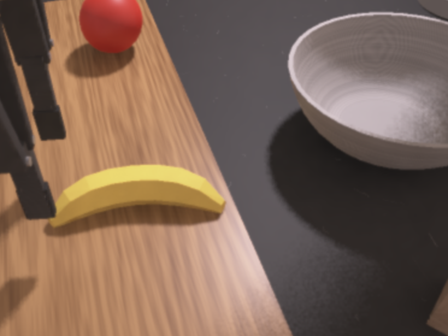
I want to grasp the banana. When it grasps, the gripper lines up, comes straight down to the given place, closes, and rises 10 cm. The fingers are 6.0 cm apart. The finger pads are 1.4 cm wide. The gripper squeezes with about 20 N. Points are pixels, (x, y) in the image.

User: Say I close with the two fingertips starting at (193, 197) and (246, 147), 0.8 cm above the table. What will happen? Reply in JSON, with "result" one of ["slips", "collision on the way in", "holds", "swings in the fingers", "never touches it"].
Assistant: {"result": "collision on the way in"}
